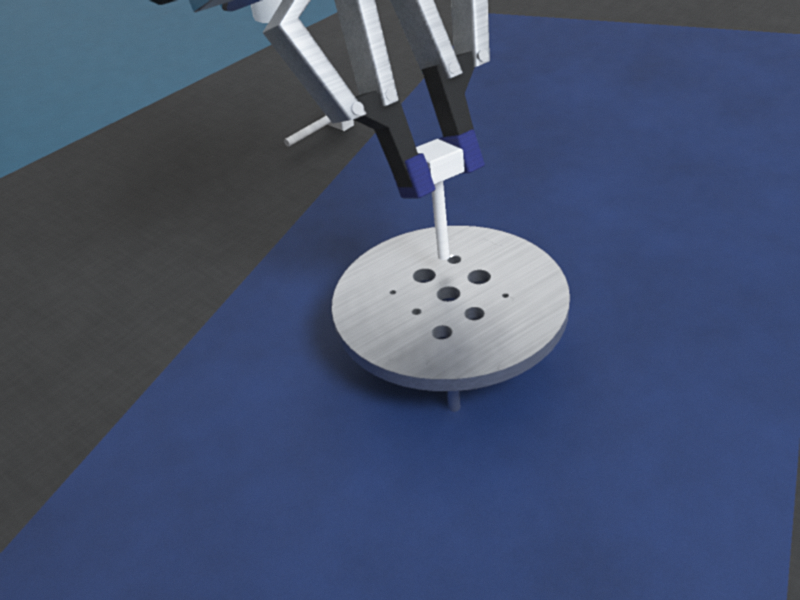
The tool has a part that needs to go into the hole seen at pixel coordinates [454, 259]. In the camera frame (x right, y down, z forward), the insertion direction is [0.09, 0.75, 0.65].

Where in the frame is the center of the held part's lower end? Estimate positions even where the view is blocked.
(443, 256)
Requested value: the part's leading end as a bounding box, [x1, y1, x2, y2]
[437, 253, 449, 259]
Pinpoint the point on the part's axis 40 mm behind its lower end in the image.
(436, 172)
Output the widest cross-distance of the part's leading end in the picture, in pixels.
11 px
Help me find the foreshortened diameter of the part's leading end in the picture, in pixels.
6 px
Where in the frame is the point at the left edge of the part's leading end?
(437, 257)
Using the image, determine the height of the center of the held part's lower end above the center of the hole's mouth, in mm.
7.1 mm
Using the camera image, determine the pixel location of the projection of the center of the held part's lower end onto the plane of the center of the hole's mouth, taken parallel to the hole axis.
(444, 269)
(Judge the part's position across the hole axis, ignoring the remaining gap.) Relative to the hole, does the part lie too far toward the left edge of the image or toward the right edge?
It lies too far toward the left edge.
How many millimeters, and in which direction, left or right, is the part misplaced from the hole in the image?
4.6 mm, left
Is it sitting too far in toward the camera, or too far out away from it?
Too far in toward the camera
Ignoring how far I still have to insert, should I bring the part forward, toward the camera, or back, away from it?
I should bring it back.
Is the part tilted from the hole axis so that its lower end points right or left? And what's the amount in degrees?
Right, 1 deg
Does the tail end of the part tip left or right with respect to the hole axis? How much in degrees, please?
Left, 1 deg
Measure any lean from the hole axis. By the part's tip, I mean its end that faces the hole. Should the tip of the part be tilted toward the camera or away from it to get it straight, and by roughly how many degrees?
Away from the camera, 6°
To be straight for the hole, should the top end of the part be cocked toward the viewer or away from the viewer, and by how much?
Toward the viewer, 6°
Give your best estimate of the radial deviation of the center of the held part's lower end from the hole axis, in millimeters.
8.3 mm
